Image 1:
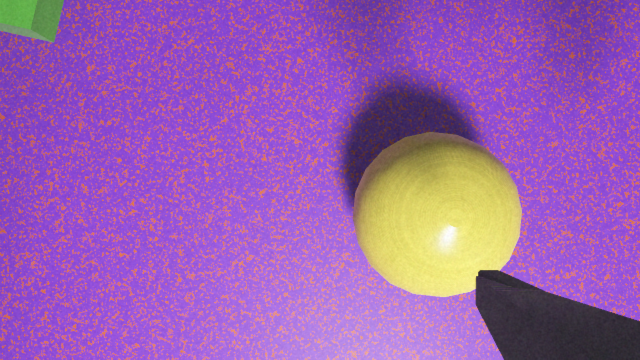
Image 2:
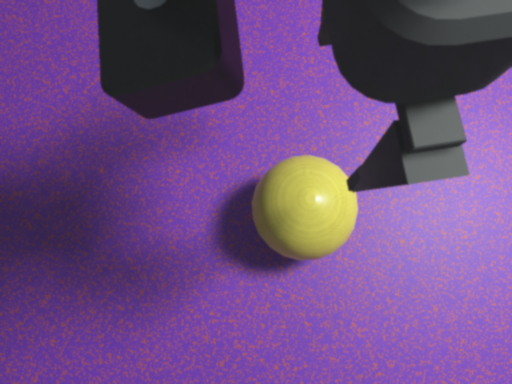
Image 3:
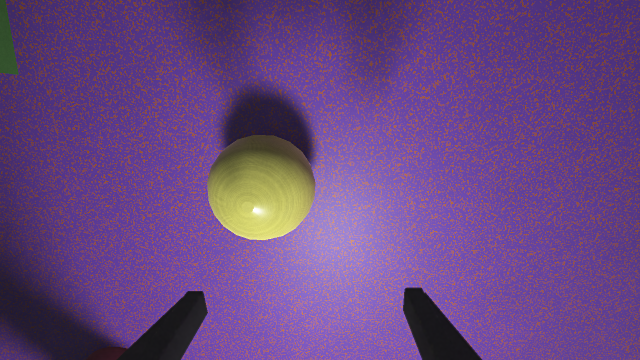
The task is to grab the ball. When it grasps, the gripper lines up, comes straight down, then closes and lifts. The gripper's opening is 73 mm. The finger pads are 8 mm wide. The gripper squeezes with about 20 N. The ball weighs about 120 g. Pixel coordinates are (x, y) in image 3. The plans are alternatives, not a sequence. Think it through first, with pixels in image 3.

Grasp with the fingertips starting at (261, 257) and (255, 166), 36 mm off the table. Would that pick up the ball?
Way in: a finger hits the ball at (244, 179).
Answer: No.

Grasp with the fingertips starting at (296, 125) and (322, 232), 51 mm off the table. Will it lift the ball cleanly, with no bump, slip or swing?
Way in: clear.
The fingers overlap it by 4 mm from their tips.
They meet a corner or a slope.
That's too steep for friction to hold.
Answer: No
